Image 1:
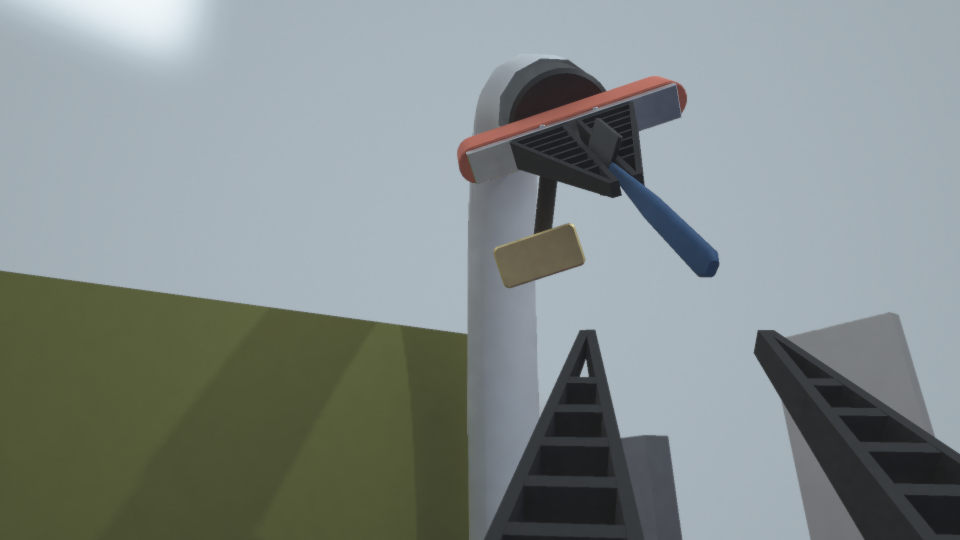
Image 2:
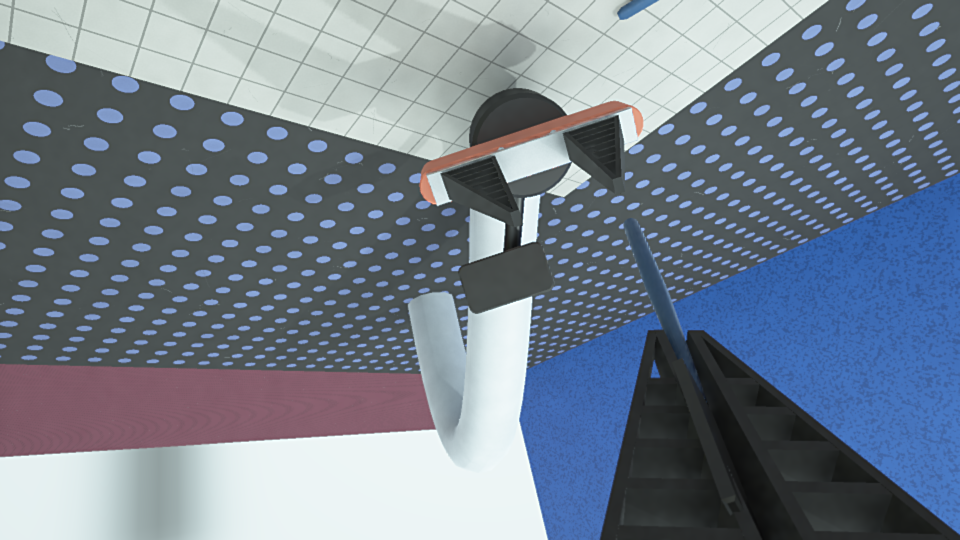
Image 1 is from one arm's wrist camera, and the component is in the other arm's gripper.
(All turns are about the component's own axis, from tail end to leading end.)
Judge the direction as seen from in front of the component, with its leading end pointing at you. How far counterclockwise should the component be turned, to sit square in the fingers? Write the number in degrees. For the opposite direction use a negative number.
29

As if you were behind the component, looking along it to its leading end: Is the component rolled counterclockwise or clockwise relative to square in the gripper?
Counterclockwise

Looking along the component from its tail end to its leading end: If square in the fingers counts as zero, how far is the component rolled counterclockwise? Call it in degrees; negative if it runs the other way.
29
